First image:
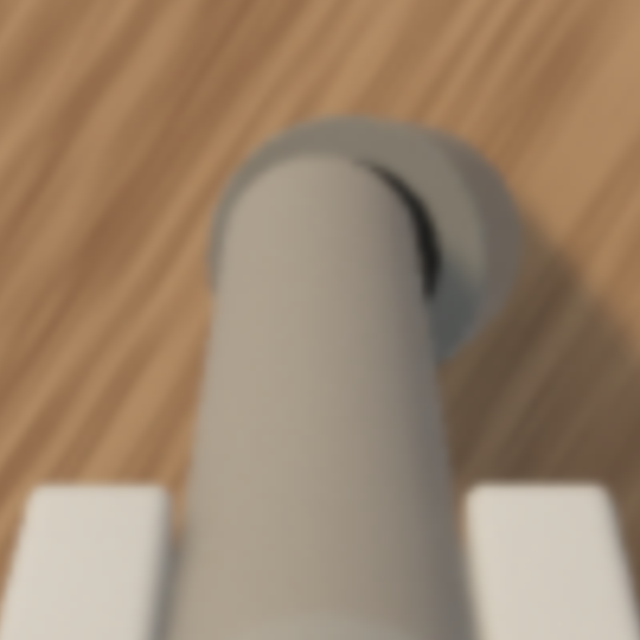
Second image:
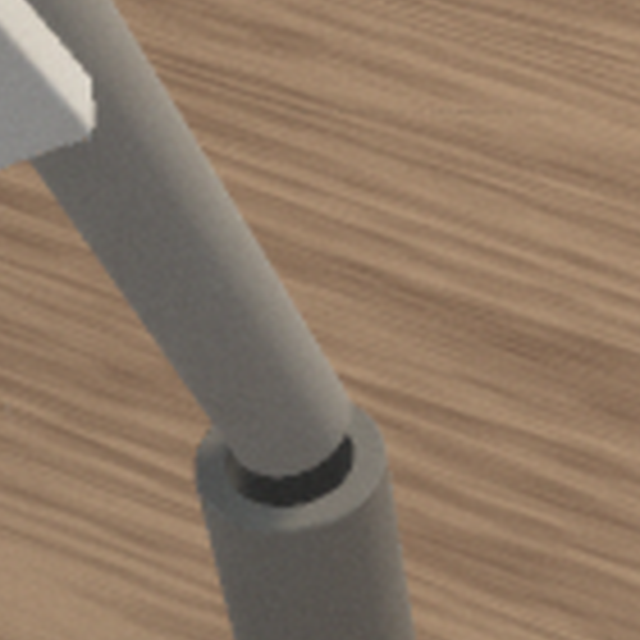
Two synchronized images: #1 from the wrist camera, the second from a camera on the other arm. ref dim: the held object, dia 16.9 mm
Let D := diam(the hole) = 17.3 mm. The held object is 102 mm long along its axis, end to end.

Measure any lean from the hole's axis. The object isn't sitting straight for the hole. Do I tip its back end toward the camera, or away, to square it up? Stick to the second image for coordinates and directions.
Away
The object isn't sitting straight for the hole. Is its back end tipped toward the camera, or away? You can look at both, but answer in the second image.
Toward
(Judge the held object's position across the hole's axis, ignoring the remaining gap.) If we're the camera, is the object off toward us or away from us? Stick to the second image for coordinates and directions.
away from us
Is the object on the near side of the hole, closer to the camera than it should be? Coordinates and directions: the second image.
No
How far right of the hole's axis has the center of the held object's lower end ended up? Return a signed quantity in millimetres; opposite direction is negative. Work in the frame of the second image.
1.4
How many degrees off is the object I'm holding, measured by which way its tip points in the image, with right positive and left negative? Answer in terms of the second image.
14°
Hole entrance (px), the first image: (345, 256)
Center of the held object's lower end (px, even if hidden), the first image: (320, 244)
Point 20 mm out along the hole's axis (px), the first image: (311, 265)
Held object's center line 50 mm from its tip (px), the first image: (320, 432)
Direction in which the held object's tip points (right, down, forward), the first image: [0.00, -0.18, 0.98]
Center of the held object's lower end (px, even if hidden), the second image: (294, 429)
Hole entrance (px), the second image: (289, 458)
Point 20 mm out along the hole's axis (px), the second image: (267, 349)
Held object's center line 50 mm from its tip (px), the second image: (140, 191)
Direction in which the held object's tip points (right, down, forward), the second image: [0.21, 0.44, 0.87]
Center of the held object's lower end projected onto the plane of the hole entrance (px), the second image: (298, 448)
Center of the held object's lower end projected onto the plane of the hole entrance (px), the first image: (325, 243)
